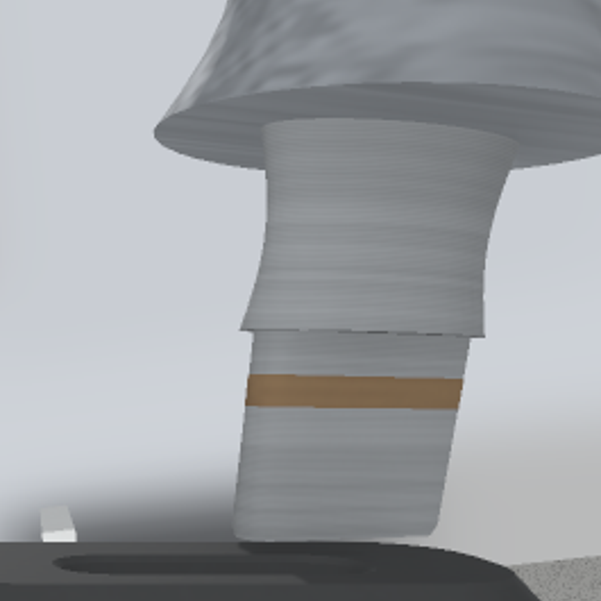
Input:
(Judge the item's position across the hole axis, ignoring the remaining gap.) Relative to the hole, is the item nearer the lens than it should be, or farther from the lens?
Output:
Farther
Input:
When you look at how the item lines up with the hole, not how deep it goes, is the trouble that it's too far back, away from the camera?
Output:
Yes
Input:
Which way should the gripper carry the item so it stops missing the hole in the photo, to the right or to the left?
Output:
It should carry it to the left.
